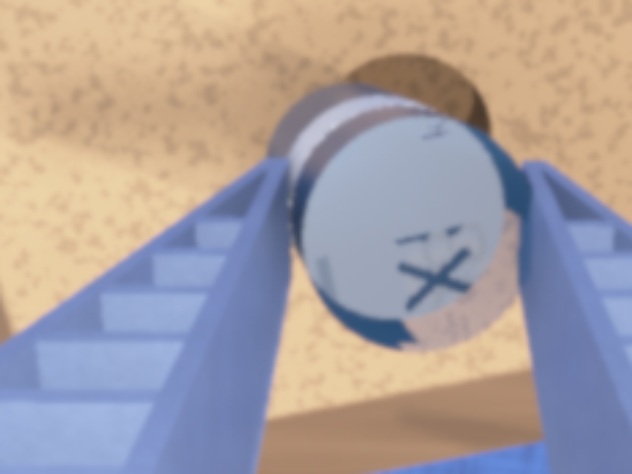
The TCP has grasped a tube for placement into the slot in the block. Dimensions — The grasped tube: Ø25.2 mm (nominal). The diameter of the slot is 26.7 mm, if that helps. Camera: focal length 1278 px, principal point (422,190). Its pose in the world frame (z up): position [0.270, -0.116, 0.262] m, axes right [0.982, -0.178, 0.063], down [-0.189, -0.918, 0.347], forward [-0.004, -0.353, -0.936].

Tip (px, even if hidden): (349,166)
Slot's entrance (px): (404,138)
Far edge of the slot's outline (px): (411,220)
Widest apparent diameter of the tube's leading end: 151 px
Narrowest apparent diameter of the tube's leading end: 148 px
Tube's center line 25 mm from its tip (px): (374,190)
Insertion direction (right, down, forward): [-0.06, -0.35, 0.94]
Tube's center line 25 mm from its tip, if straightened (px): (351,228)
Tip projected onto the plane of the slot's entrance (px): (348,160)
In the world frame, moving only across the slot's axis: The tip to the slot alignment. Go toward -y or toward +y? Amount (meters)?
0.002 m +y
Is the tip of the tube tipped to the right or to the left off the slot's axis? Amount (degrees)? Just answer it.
8.1° left
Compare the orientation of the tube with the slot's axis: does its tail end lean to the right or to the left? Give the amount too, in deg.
8.1° right
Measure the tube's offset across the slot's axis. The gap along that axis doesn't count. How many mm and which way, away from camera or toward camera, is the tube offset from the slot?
3 mm away from the camera.
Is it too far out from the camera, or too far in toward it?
Too far out from the camera, 3 mm.
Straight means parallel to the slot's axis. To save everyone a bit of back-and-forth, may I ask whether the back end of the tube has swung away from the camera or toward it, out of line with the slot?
Toward
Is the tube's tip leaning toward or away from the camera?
It's leaning away from the camera.
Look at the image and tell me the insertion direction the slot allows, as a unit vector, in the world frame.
[0.00, 0.00, -1.00]
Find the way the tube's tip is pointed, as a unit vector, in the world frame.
[-0.16, -0.18, -0.97]
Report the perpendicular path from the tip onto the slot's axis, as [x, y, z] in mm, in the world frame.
[8.9, 1.7, 0.0]
